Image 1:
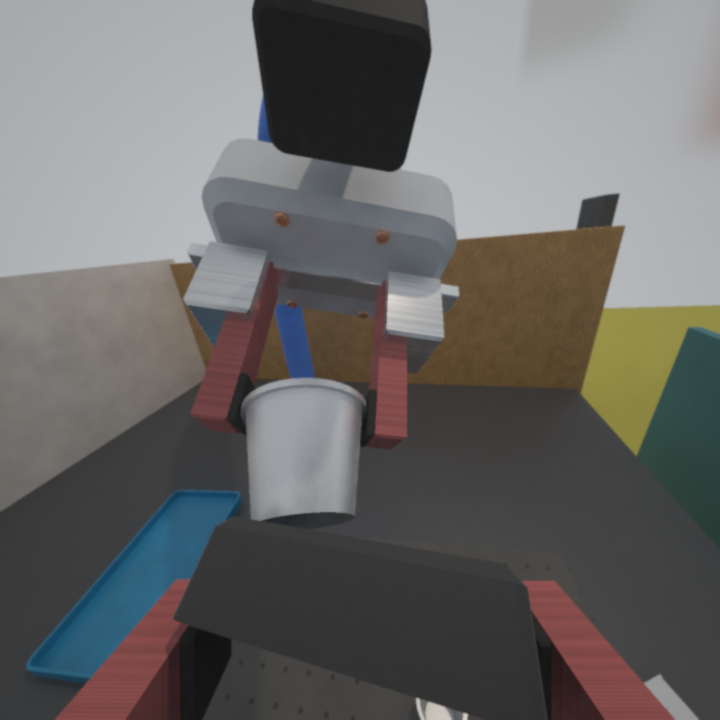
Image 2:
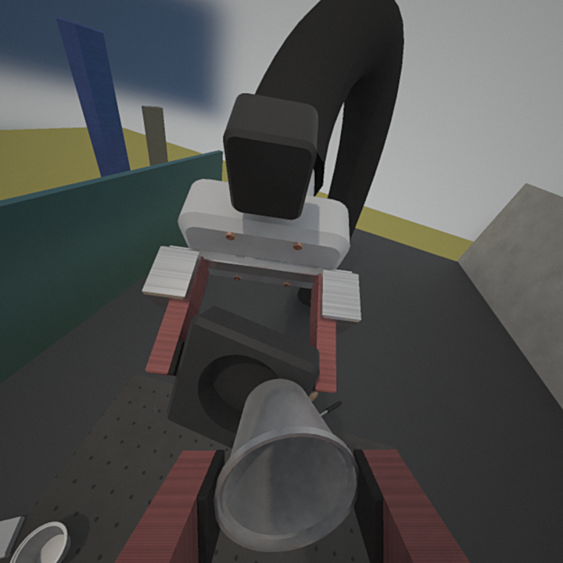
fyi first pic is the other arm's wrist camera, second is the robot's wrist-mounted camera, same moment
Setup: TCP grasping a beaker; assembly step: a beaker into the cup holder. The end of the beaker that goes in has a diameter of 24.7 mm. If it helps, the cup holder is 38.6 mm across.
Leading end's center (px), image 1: (304, 522)
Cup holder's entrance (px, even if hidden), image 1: (363, 556)
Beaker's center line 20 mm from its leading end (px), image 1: (305, 444)
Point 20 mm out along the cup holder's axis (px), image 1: (376, 473)
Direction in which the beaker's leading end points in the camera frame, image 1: [0.10, 0.80, -0.59]
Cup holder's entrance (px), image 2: (241, 397)
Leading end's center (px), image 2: (276, 407)
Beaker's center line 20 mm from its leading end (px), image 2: (284, 457)
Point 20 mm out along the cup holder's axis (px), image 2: (220, 440)
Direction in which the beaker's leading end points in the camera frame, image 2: [-0.14, -0.20, 0.97]
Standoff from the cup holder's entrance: 4.0 mm
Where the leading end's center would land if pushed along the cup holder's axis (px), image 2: (278, 400)
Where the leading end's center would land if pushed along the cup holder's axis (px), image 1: (299, 540)
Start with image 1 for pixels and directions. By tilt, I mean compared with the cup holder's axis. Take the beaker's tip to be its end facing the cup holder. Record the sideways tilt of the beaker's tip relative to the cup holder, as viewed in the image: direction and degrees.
Right, 17°
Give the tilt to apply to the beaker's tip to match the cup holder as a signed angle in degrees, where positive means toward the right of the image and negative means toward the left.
-17°
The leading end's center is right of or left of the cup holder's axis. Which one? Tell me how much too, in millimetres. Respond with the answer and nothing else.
15.6 mm left
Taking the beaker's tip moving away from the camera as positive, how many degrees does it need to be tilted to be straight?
-2°
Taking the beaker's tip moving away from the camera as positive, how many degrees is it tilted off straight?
2°
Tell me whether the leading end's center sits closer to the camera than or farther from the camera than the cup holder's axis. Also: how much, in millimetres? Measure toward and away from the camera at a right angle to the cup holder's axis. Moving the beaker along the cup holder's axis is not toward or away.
0.9 mm closer
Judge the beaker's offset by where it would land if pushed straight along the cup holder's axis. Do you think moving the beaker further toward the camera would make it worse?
Yes
